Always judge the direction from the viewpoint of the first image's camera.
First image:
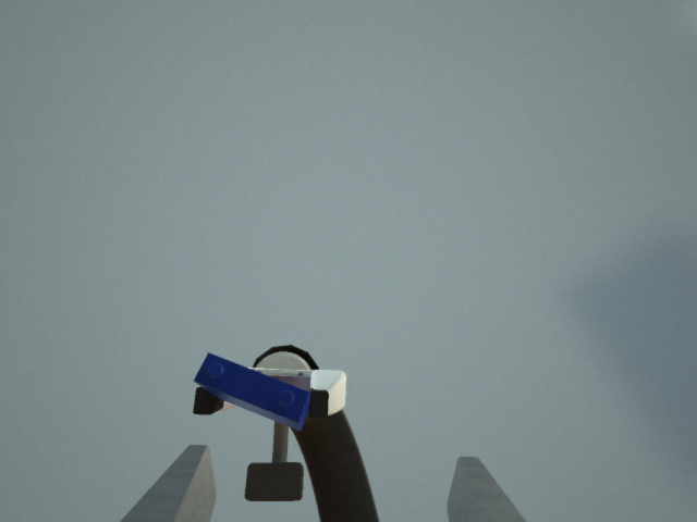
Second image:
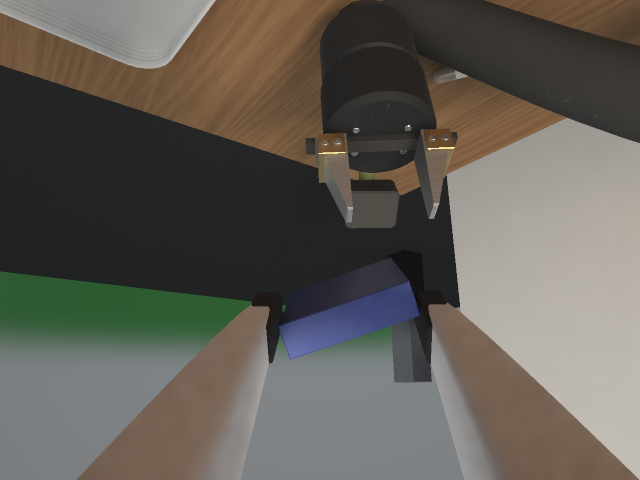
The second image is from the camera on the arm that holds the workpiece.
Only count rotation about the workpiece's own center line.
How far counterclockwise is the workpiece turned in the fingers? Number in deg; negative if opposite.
-19
